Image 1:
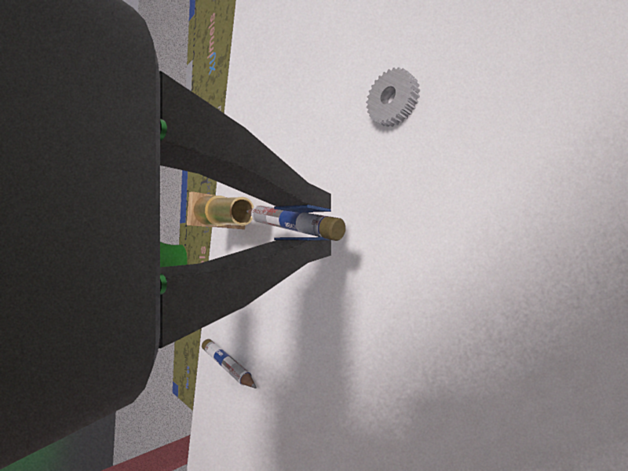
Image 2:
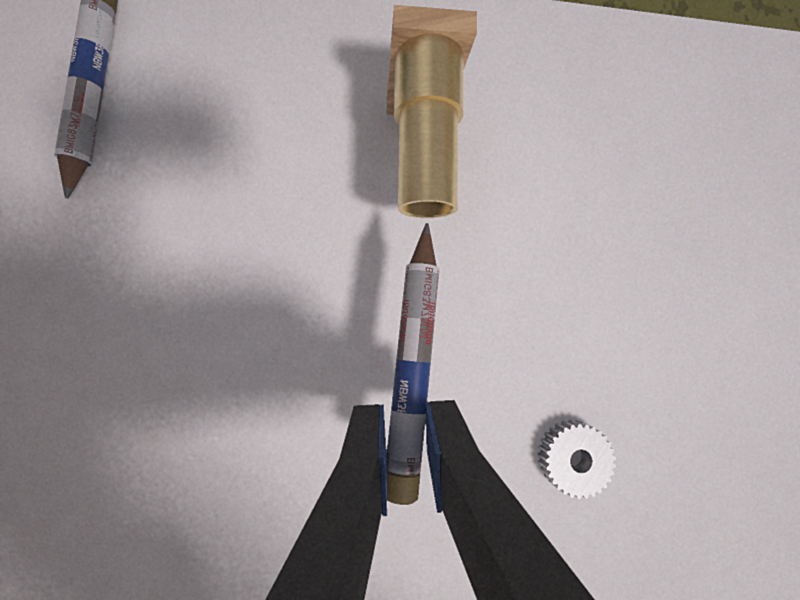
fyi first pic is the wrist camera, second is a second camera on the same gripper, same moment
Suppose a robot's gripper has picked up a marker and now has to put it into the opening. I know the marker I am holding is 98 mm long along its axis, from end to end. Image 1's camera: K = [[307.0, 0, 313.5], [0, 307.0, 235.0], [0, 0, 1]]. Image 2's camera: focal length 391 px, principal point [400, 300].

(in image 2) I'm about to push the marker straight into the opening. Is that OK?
No. Swing the marker's tail end 5° right and 4° farther from the camera, pivoting on its leading end. Then slide it straight in.
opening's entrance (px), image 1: [242, 211]
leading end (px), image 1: [247, 211]
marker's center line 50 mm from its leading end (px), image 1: [286, 219]
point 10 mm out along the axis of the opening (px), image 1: [249, 211]
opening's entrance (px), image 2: [427, 210]
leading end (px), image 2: [427, 223]
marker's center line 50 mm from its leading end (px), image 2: [413, 358]
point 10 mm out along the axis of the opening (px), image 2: [427, 236]
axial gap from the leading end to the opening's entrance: 4.8 mm
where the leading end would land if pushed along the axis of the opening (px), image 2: [427, 211]
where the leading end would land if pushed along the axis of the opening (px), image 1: [244, 211]

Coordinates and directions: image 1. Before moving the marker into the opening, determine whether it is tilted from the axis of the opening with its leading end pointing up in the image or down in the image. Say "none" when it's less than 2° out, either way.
up

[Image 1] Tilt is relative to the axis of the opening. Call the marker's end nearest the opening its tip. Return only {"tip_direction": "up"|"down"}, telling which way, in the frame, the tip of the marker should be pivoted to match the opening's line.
{"tip_direction": "down"}
